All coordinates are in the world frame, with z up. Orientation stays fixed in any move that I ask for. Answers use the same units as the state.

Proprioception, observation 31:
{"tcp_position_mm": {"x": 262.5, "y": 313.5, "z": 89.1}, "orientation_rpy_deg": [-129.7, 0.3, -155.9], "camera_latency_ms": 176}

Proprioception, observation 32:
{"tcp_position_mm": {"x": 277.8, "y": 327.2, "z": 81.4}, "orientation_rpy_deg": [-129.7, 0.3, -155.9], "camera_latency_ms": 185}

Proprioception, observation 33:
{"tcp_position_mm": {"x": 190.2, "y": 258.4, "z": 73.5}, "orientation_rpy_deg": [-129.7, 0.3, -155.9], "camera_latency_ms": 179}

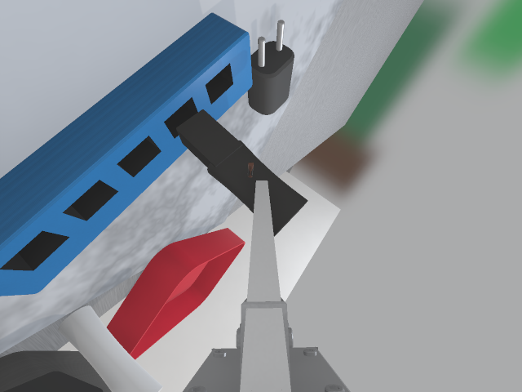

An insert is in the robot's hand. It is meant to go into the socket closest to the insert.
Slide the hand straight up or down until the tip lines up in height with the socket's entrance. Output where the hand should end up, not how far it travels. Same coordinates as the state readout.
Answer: {"x": 190.2, "y": 258.4, "z": 66.3}
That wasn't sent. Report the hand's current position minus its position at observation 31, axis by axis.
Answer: {"x": -72.3, "y": -55.1, "z": -15.6}
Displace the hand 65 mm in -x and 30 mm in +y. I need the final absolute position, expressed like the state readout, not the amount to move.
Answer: {"x": 125.2, "y": 288.4, "z": 73.5}
